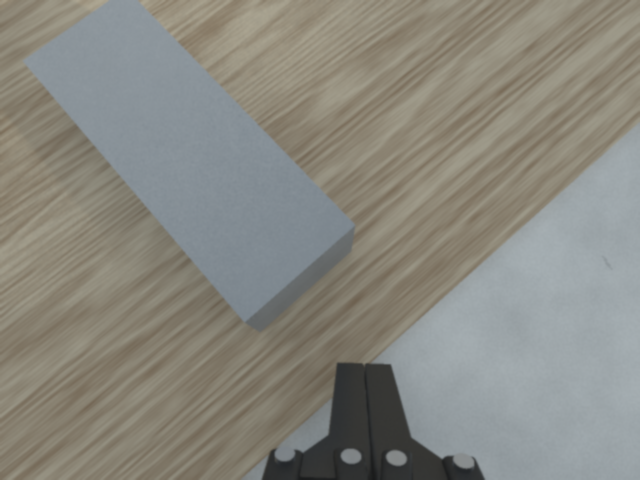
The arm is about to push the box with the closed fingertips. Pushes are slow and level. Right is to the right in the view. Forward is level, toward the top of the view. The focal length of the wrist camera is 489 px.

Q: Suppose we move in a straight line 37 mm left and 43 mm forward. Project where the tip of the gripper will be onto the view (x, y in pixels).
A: (252, 262)

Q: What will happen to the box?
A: It slides along with almost no turn.

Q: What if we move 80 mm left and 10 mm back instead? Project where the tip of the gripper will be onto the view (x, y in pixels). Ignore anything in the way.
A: (107, 427)
